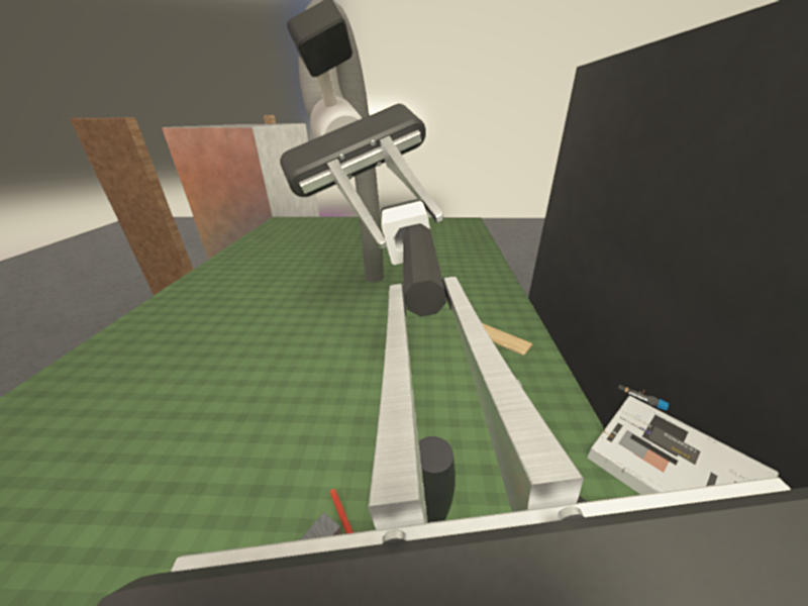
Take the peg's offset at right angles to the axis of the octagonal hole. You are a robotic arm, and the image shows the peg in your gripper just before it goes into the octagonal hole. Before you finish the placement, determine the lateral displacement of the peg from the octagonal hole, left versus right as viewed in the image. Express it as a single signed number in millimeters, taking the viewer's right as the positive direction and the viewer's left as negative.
+6.8 mm
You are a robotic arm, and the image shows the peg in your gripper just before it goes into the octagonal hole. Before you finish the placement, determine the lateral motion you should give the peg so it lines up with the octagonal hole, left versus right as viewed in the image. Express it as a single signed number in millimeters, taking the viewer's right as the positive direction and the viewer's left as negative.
-6.8 mm
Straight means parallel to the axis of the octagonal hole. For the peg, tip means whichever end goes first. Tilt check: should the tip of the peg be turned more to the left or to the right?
left
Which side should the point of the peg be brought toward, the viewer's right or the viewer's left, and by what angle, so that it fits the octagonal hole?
The viewer's left, 2°
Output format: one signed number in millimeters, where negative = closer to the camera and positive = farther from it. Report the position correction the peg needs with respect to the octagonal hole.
4.7
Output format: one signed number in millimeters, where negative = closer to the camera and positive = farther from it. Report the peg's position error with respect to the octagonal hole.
-4.7
